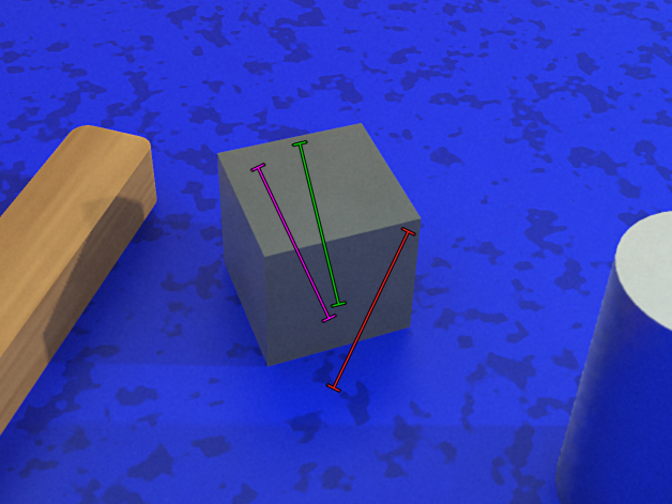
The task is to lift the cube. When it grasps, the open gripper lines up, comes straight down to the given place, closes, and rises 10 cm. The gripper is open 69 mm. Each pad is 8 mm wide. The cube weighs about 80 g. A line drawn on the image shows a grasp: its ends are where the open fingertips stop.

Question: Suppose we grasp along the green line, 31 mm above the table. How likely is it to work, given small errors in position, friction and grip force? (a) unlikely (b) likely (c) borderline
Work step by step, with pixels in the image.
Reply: Open fingertips: (299, 143) and (338, 304)
Way in: clear.
The fingers overlap it by 14 mm from their tips.
Width at the pads: 46 mm
Once gripped, the pads press on it about 10° from head-on.
Weight: about 80 g
Center of mass: (315, 242), 1 mm horizontally from the middle of where it's gripped
The pads can hold that.
Answer: b
